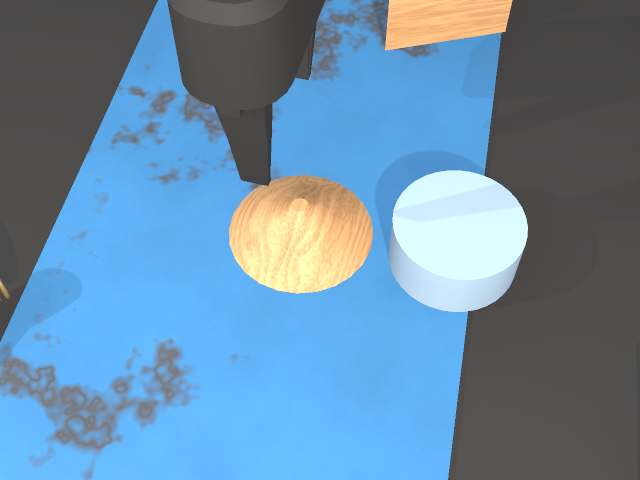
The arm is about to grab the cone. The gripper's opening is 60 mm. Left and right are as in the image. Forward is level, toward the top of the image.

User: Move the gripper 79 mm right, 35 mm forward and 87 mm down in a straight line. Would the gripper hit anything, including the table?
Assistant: Yes.
